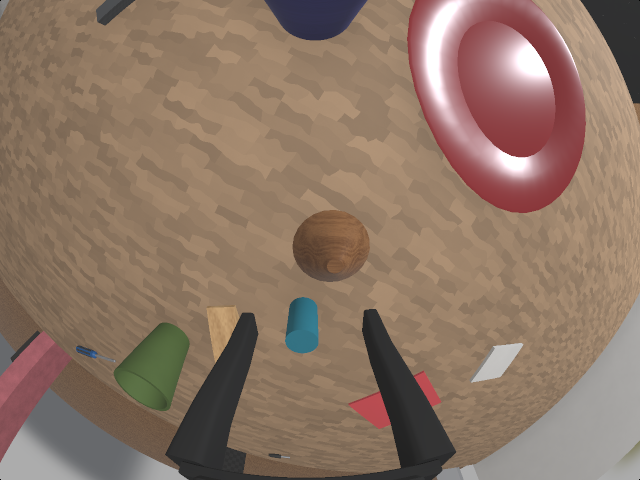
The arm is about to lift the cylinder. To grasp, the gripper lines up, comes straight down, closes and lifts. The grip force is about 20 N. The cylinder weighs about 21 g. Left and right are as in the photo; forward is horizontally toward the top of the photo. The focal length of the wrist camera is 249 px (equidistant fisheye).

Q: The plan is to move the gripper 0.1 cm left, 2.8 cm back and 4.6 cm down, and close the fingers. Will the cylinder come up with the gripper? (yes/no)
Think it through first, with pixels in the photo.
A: Open fingertips: (269, 315) and (349, 312)
Their height above the table: 1.4 cm
Way in: clear.
The fingers overlap it by 3.0 cm from their tips.
Width at the pads: 2.5 cm
Once gripped, the pads press on it head-on.
Weight: about 21 g
Center of mass: (302, 324), 0.5 cm horizontally from the middle of where it's gripped
The pads can hold that.
Answer: yes
